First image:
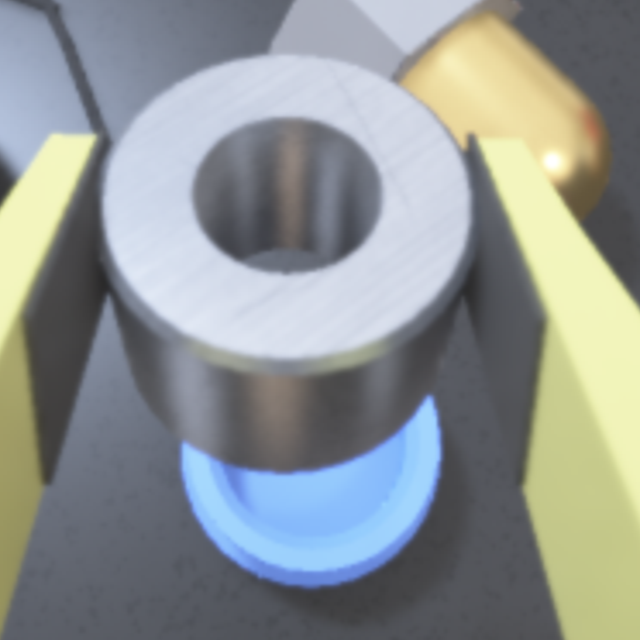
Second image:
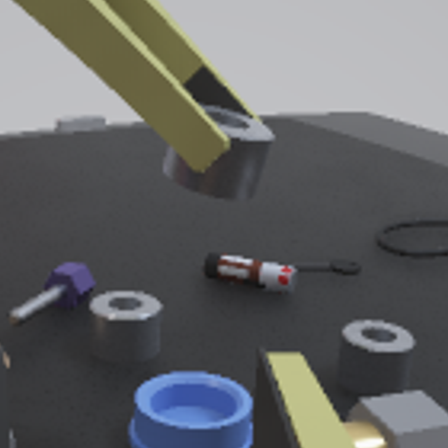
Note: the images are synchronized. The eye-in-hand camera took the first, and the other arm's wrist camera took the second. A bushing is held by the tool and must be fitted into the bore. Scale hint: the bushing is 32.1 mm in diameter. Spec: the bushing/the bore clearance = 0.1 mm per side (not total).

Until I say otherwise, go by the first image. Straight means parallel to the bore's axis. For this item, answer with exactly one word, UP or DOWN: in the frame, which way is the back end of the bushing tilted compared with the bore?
UP
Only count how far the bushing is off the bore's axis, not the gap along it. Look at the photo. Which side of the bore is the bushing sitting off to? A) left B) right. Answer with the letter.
A
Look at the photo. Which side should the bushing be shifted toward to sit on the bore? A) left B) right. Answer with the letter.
B
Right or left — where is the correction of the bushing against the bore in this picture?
Right
